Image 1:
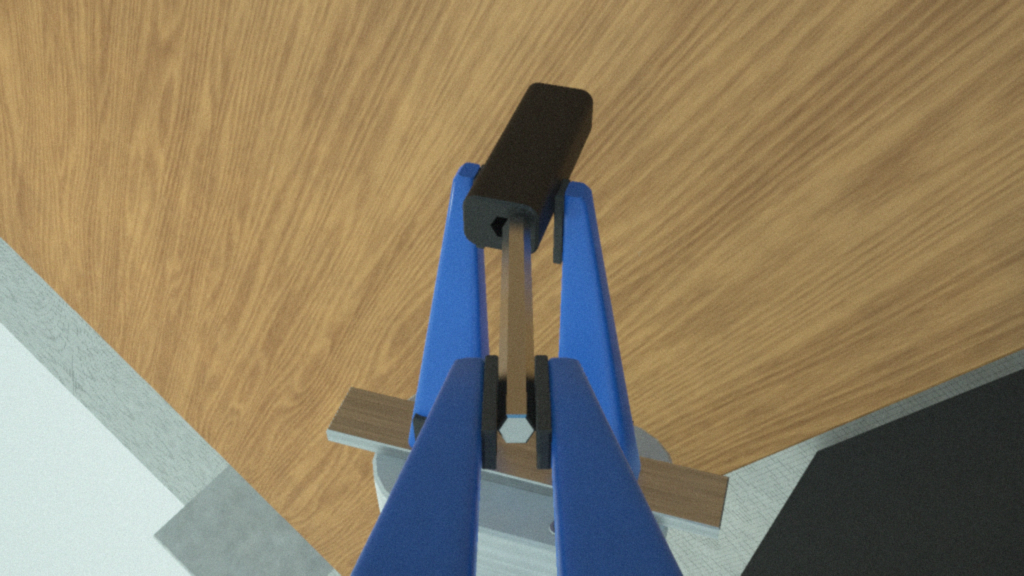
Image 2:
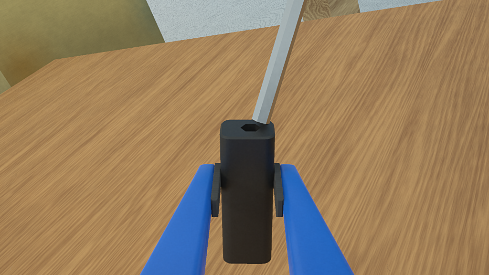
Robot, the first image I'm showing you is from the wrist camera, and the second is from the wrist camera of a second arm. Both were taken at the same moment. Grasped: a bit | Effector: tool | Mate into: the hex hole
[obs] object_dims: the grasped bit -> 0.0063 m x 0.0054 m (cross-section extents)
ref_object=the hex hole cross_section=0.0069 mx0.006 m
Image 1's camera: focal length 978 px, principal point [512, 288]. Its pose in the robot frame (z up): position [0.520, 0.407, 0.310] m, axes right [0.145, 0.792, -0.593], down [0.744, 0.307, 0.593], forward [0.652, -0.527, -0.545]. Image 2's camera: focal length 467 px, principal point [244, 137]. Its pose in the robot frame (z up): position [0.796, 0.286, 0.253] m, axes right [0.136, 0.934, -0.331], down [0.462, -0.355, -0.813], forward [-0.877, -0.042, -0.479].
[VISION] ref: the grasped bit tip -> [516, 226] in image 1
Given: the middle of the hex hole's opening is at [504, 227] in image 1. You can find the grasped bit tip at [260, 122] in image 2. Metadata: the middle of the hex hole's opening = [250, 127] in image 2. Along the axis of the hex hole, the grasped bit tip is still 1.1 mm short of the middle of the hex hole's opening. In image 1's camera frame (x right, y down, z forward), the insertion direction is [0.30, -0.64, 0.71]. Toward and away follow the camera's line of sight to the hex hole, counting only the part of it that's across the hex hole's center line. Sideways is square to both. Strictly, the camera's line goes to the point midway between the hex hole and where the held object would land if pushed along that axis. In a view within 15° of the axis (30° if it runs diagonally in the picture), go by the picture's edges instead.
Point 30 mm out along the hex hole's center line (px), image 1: [460, 313]
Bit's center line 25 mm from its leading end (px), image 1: [516, 275]
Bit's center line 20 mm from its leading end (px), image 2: [277, 65]
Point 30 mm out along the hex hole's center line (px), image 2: [251, 39]
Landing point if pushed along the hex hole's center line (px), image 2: [260, 125]
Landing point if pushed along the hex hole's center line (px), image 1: [517, 224]
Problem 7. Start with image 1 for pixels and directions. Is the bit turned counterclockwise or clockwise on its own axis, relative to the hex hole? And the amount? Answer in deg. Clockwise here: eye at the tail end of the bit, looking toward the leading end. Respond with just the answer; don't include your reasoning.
2.4° counterclockwise
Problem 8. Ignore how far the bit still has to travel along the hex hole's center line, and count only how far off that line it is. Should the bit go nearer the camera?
No
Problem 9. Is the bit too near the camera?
Yes
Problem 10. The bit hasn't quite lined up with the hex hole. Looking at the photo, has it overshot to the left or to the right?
It has overshot to the right.
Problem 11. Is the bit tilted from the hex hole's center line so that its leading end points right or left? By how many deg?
10.0° left
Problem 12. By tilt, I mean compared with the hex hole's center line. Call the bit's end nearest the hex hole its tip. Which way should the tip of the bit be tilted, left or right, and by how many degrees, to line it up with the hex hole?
Right, 10.0 degrees
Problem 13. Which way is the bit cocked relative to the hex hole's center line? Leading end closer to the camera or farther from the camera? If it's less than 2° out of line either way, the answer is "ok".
Farther
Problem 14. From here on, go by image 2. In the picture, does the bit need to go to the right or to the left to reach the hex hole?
It needs to go to the left.
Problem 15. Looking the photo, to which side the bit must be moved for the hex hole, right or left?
Left
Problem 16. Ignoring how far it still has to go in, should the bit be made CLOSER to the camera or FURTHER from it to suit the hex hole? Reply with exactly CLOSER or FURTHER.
CLOSER
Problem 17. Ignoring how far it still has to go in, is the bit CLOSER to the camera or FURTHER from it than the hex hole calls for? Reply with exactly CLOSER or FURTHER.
FURTHER
